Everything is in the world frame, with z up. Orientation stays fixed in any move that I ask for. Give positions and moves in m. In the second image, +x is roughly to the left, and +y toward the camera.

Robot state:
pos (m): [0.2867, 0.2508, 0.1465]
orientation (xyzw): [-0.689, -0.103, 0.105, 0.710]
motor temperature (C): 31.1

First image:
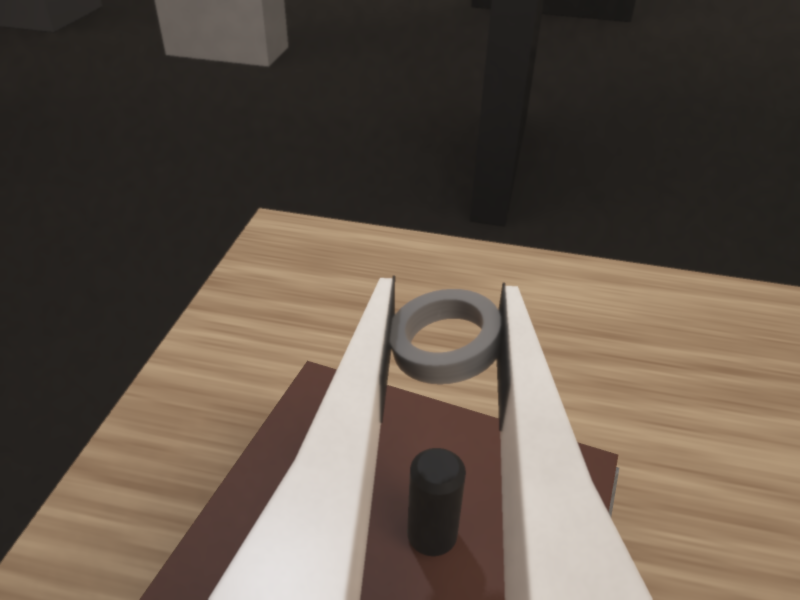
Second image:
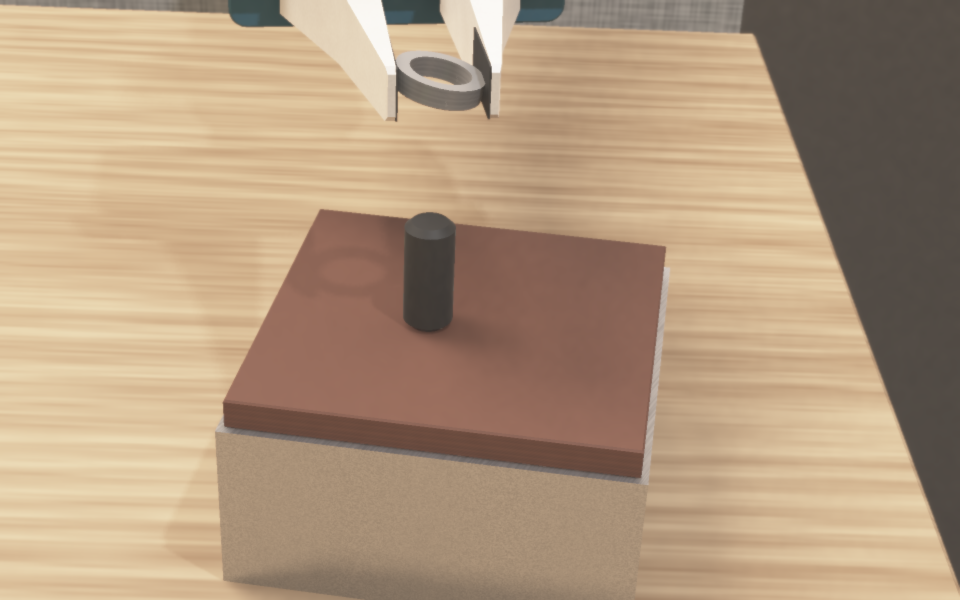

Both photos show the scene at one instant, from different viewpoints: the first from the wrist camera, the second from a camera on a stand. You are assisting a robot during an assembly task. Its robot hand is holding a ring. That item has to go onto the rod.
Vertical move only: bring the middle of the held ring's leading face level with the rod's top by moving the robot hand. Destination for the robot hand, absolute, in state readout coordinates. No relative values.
[0.2867, 0.2508, 0.1036]
